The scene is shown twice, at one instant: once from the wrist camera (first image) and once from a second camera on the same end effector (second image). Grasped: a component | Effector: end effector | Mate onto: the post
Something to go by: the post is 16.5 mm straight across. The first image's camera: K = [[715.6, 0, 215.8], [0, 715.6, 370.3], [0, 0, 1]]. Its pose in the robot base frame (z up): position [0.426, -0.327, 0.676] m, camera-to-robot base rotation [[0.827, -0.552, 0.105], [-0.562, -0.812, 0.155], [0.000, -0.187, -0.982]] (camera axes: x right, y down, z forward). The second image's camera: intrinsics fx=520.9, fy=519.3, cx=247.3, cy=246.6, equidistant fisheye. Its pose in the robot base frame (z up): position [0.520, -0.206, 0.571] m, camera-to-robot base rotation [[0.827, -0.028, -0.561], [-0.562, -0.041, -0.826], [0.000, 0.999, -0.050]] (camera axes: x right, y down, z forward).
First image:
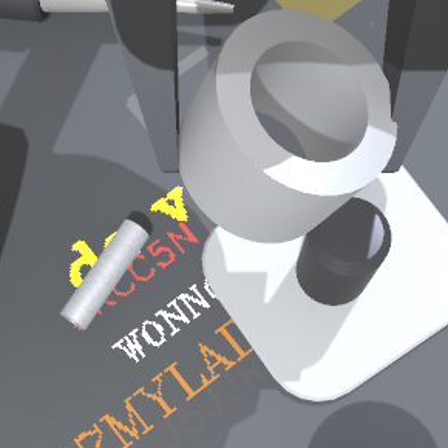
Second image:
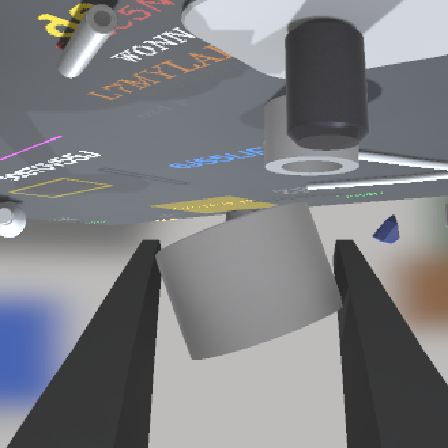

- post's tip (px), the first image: (351, 232)
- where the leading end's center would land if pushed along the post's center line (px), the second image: (231, 135)
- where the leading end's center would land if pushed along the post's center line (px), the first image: (252, 205)
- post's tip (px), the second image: (328, 143)
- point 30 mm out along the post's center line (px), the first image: (387, 157)
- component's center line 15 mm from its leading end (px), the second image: (258, 307)

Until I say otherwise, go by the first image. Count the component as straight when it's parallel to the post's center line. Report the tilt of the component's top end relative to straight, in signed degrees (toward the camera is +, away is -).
-7°

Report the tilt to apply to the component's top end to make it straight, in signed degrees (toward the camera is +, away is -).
+7°

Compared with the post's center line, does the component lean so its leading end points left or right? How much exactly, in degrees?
left, 19°
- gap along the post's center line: 17.8 mm
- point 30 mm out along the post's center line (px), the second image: (330, 294)
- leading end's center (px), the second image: (231, 229)
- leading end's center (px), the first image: (258, 162)

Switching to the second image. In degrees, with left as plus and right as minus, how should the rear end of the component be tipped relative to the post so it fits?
+20°

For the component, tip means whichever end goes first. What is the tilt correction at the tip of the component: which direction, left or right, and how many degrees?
Right, 20°
